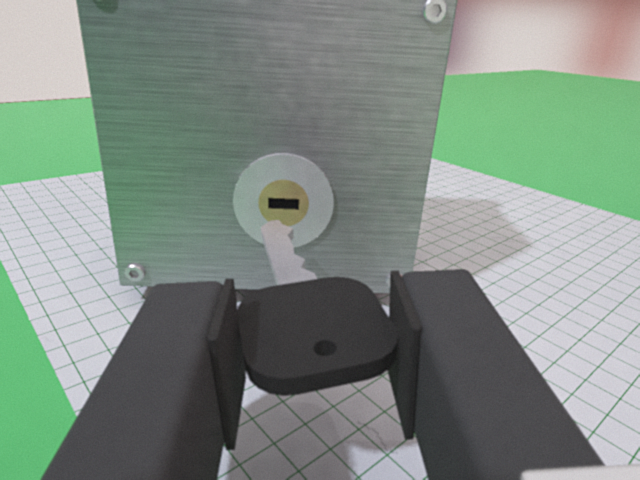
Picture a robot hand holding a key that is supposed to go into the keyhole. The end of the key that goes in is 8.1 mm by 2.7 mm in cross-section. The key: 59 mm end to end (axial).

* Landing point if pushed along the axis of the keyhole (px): (276, 214)
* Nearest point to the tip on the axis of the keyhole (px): (282, 213)
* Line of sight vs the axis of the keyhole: 21 degrees
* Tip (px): (274, 224)
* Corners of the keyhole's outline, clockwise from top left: (268, 197), (299, 198), (299, 209), (267, 208)

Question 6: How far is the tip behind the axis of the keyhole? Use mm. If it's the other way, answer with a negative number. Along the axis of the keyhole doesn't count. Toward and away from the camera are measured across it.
4

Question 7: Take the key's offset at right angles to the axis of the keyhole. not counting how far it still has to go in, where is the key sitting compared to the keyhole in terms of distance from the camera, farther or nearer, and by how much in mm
farther, 4 mm

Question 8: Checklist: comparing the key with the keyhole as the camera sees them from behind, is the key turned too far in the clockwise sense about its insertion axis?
No

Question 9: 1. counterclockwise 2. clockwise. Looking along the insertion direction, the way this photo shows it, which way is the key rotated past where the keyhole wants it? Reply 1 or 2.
1
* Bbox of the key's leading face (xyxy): [269, 219, 279, 230]

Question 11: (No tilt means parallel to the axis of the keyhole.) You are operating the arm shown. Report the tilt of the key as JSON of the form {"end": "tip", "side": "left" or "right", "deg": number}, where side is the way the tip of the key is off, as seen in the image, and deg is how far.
{"end": "tip", "side": "left", "deg": 12}
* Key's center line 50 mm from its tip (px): (320, 343)
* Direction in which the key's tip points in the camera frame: [-0.25, -0.45, 0.86]
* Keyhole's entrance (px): (283, 203)
